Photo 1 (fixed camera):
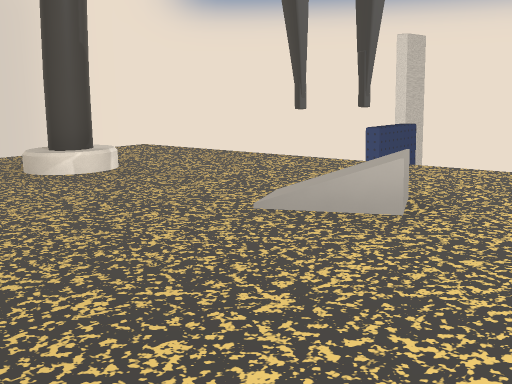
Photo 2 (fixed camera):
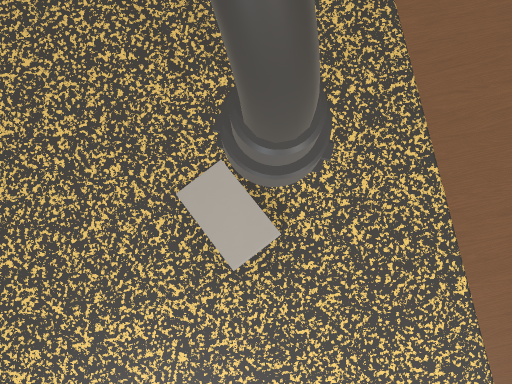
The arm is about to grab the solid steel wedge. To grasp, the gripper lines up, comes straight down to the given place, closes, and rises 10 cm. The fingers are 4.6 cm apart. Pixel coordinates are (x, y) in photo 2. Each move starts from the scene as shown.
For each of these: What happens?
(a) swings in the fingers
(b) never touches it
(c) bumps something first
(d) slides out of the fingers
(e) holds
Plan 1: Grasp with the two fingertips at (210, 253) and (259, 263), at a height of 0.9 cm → d
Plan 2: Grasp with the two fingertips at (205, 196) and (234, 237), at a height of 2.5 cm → c
